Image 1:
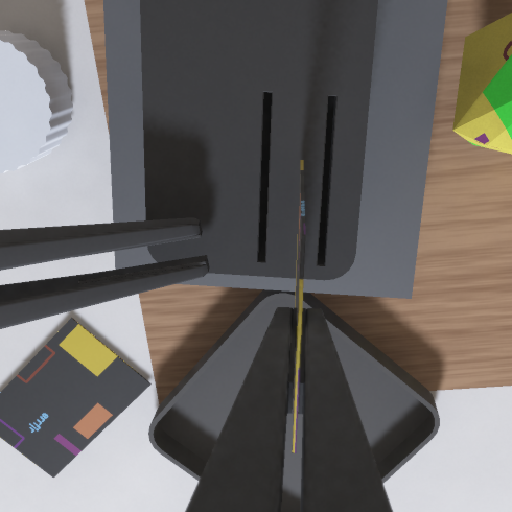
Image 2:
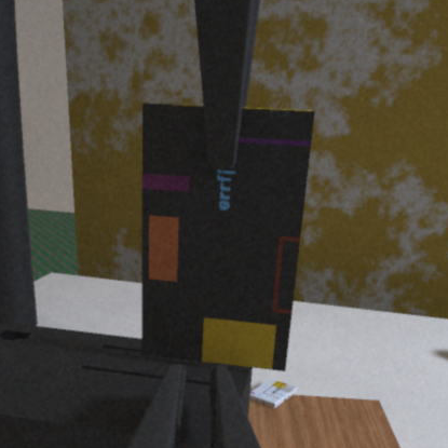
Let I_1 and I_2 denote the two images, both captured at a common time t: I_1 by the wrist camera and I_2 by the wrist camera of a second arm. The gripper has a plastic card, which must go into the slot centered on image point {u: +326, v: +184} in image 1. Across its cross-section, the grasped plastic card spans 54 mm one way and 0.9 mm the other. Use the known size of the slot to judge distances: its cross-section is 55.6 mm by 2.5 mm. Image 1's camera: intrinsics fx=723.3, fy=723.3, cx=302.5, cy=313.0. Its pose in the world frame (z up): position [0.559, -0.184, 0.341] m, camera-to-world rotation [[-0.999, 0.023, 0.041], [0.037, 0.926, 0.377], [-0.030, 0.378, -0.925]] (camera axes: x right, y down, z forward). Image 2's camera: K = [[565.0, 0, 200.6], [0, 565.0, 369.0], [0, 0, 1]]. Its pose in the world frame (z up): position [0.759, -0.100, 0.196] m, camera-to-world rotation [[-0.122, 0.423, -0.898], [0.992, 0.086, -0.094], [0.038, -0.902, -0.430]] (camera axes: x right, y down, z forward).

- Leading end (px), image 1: [298, 241]
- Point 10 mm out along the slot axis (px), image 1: [326, 191]
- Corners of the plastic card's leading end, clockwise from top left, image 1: [300, 164], [303, 164], [297, 312], [294, 312]
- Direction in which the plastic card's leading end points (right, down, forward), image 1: [-0.01, -0.38, 0.93]
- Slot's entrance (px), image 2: [168, 353]
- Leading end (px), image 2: [212, 362]
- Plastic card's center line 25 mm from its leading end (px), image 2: [215, 297]
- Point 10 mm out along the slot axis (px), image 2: [168, 329]
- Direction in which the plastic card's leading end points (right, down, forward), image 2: [-0.04, 0.92, 0.40]
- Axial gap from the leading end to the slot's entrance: 0.24 cm
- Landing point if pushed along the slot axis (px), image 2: [211, 368]
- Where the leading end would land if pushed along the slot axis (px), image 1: [298, 239]
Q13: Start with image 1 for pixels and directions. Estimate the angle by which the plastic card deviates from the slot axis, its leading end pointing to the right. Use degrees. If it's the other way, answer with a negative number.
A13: -2.0
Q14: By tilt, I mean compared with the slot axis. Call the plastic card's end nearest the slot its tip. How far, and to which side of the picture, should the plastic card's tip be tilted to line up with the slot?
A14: 2.0° to the right
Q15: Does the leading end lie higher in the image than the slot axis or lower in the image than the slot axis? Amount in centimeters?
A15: 1.86 cm lower
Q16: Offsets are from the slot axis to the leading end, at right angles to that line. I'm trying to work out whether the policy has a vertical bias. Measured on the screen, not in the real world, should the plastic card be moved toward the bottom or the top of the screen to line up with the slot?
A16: Top
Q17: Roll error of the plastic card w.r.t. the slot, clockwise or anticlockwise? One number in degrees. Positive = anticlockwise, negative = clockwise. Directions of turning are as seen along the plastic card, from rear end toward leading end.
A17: 0.8
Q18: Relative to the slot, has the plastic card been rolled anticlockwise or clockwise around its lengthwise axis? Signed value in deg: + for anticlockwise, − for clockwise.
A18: 0.8
